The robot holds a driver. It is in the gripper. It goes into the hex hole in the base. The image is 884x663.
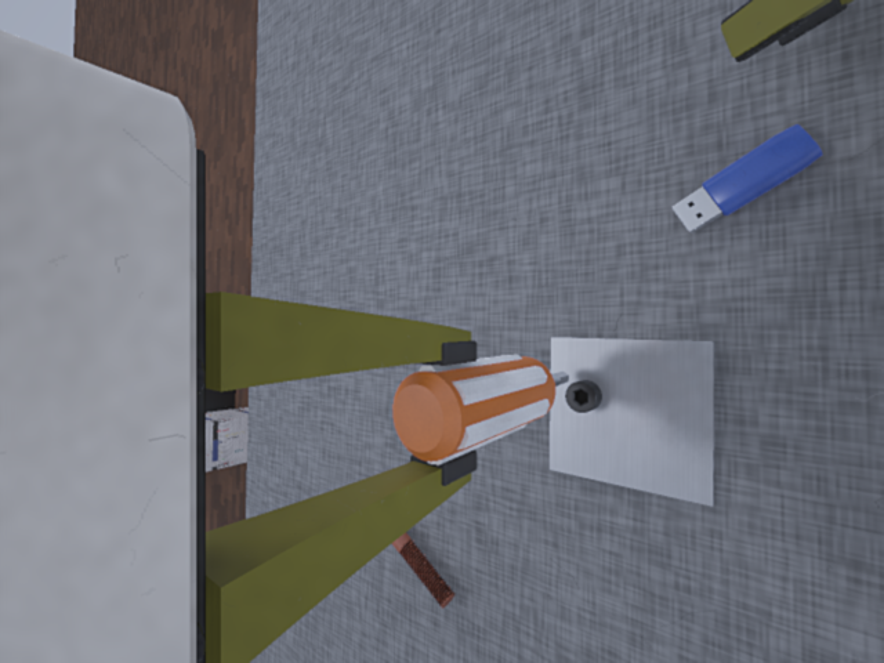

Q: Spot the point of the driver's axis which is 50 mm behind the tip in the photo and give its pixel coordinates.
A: (505,393)
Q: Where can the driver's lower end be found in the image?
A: (563,377)
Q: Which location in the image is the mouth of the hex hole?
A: (580,397)
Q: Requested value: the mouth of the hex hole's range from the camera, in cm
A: 18.6 cm
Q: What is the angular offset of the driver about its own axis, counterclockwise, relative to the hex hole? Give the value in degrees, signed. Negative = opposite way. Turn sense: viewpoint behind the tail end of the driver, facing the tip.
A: -2
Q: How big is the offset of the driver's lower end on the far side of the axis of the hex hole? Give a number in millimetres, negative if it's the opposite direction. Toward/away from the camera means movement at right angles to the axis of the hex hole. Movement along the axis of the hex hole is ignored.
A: 4.4
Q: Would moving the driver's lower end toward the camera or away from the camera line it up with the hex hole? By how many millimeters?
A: toward, 4.4 mm
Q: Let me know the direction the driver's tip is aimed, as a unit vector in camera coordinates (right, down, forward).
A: [0.61, 0.00, 0.79]
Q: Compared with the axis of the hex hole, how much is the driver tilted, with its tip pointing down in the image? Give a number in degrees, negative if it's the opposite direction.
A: -2
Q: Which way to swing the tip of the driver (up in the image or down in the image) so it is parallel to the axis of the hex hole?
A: down
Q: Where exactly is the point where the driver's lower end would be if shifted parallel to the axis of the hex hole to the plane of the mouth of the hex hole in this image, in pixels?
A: (563,377)
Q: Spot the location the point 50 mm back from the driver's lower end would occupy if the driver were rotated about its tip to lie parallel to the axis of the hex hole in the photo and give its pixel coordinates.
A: (506,388)
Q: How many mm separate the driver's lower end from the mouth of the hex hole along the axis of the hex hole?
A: 0.2 mm
